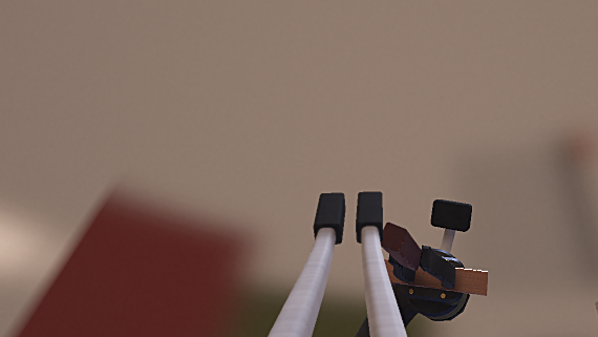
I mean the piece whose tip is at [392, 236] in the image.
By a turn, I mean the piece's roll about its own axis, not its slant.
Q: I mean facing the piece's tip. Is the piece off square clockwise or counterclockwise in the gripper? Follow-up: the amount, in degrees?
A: Clockwise, 15.5 degrees

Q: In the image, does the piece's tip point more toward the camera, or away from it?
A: Toward

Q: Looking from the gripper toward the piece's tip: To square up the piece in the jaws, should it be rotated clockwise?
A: Yes
